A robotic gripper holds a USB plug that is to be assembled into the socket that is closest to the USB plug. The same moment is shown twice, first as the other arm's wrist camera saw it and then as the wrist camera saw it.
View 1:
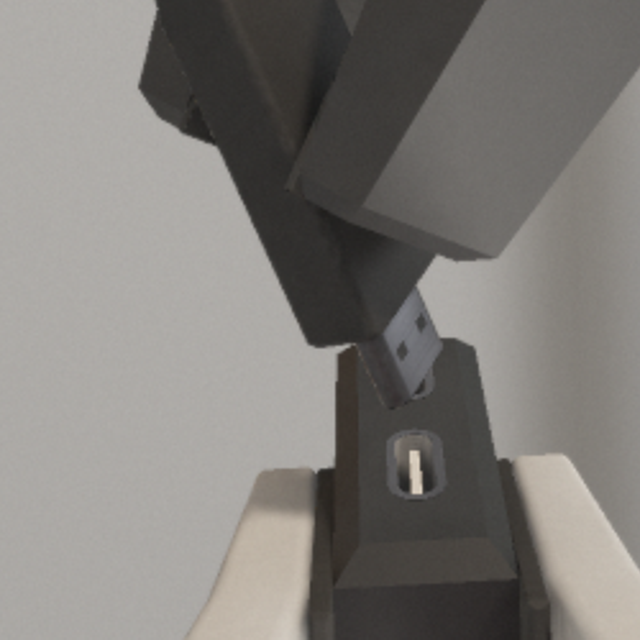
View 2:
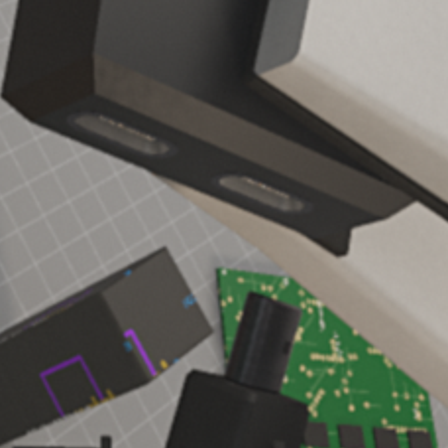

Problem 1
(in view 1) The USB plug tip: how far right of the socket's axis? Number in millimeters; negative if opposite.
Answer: 0
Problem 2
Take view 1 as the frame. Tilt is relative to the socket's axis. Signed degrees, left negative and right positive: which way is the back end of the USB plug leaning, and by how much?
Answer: -21°
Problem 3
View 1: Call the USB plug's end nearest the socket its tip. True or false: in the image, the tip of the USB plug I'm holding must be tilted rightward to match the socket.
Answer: False
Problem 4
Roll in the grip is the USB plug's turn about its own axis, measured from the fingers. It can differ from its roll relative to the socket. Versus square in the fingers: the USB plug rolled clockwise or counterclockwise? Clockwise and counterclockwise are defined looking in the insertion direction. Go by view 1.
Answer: Counterclockwise
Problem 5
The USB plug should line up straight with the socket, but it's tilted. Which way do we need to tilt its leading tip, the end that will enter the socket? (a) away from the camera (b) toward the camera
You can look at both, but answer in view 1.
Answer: b
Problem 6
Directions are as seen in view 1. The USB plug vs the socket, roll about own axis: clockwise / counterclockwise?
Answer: Clockwise
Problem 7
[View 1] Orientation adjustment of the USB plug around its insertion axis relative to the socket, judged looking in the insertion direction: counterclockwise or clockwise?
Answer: counterclockwise
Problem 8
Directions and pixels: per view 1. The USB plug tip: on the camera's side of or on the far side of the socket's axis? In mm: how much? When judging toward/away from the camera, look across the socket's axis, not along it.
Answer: Camera's side, 2 mm
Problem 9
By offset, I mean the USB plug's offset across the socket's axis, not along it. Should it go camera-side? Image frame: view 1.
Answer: No.
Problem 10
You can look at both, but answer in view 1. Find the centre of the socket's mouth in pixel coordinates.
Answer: (415, 463)
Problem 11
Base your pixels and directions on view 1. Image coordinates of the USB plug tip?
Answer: (414, 376)
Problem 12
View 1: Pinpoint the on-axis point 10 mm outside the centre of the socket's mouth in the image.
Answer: (411, 342)
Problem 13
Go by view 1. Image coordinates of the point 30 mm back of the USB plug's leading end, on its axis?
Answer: (256, 22)
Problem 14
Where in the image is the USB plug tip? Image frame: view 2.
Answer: (276, 299)
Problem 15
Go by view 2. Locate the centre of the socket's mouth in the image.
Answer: (262, 193)
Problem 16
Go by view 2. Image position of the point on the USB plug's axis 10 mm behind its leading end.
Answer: (240, 425)
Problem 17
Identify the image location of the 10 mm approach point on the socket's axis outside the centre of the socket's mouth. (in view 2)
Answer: (254, 314)
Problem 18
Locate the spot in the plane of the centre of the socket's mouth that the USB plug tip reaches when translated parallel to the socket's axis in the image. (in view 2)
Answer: (281, 201)
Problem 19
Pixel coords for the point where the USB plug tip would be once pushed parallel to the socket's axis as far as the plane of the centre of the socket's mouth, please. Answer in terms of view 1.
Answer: (418, 478)
